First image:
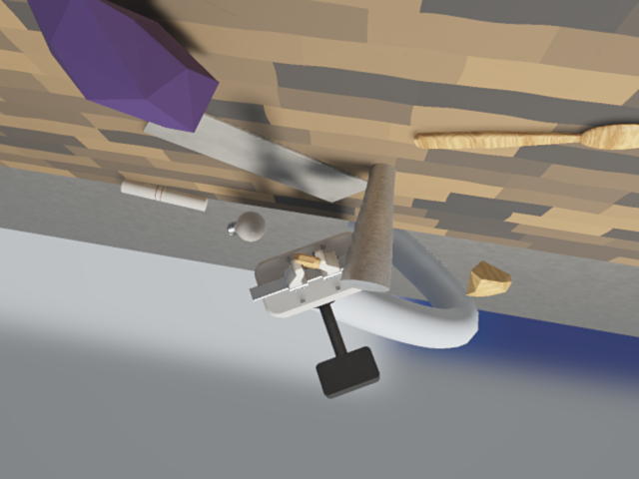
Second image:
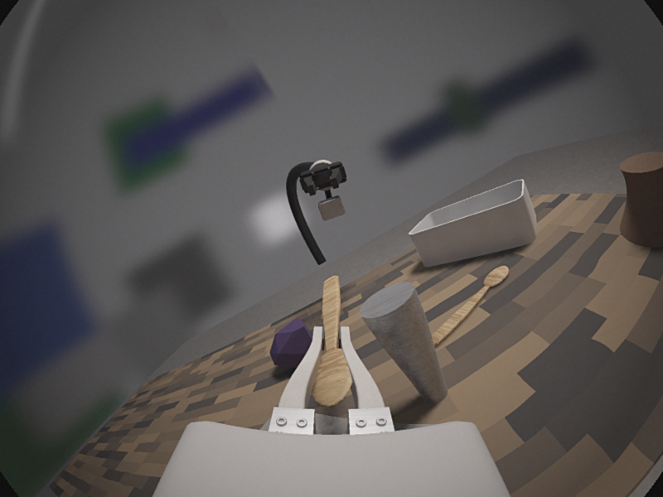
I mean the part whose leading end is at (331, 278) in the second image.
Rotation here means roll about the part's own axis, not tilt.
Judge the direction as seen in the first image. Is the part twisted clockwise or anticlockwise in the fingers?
Clockwise

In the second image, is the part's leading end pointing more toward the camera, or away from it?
Away

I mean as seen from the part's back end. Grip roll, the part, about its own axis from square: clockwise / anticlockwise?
Anticlockwise

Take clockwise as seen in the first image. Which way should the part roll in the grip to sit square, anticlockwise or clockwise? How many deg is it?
Anticlockwise, 32 degrees
